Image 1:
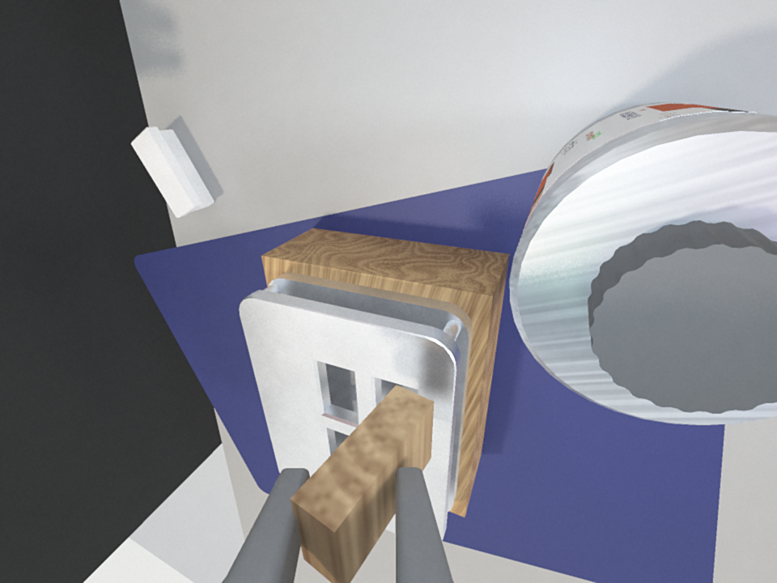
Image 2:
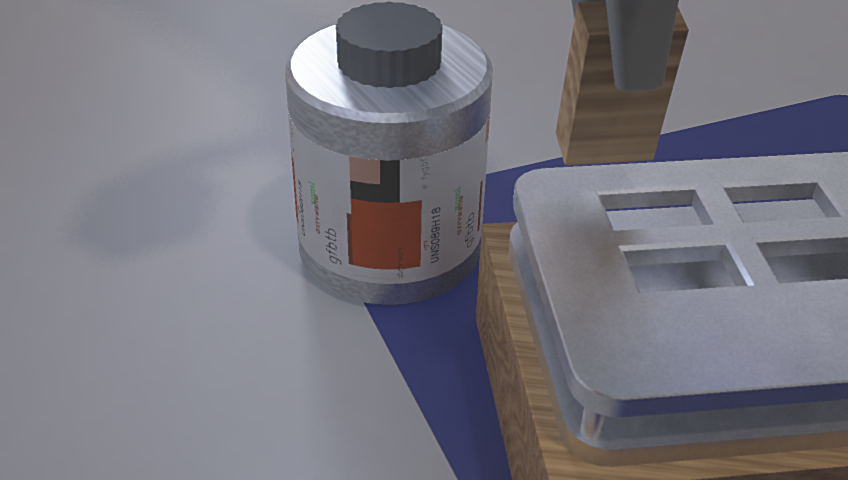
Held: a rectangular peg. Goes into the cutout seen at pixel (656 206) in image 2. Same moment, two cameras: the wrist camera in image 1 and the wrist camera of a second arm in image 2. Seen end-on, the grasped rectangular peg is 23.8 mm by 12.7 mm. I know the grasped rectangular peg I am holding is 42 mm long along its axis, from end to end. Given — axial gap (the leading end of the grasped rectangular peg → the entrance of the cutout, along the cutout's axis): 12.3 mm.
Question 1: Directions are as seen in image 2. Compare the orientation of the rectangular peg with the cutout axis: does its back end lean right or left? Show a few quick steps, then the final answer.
Tip at (603, 146)
10 mm back along its center line: (609, 118)
If it were straight, that would be at (608, 114)
The difference has a component of 2.1 px right
At about 3.88 px/mm, that's 2.1 / 3.88 = 0.5 mm
Its back end leans asin(0.5 / 10) = 3° that way, so its tip points left
Final answer: Right
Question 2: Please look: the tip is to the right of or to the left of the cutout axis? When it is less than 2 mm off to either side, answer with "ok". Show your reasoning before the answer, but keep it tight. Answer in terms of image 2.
Tip at (603, 146), cutout at (656, 206)
Gap along the axis ≈ 12.3 mm
Pushed straight in, it lands at (597, 183)
Its miss has a component of 61.6 px left
Scale that way ≈ 3.74 px/mm
Offset = 61.6 / 3.74 = 16.5 mm
Final answer: Left
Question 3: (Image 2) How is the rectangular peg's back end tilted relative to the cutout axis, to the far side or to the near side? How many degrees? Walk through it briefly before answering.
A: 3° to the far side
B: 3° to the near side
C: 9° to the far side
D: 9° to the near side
Tip at (603, 146)
10 mm back along its center line: (609, 118)
If it were straight, that would be at (608, 114)
The difference has a component of 3.3 px to the near side
At about 2.01 px/mm, that's 3.3 / 2.01 = 1.6 mm
Its back end leans asin(1.6 / 10) = 9° that way, so its tip points to the far side
Final answer: D
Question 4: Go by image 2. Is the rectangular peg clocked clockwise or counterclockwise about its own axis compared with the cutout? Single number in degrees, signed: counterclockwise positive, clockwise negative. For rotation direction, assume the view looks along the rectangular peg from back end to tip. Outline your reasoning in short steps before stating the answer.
Across its tip, its midline runs from (560, 148) to (646, 143)
Matched to the cutout, that would run from (560, 148) to (646, 143)
So it's rolled about 0°
Final answer: 0
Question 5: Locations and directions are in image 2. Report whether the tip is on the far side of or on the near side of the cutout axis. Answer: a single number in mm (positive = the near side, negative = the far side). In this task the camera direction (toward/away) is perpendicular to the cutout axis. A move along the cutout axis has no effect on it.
-6.3
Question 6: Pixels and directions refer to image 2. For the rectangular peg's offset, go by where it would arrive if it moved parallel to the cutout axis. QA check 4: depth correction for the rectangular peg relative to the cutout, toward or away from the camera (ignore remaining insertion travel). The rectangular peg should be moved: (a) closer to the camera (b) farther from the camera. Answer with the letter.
a
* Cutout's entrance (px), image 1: (394, 413)
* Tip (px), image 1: (414, 422)
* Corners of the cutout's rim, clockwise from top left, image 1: (373, 378), (416, 391), (415, 446), (376, 432)
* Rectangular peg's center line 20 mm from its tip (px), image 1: (376, 471)
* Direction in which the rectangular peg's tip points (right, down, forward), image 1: [0.56, -0.40, 0.73]
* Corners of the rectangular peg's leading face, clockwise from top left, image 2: (555, 132), (640, 127), (653, 160), (564, 165)
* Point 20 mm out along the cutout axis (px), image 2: (669, 144)
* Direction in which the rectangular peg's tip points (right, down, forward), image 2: [-0.03, 0.66, 0.75]
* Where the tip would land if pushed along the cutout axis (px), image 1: (427, 395)
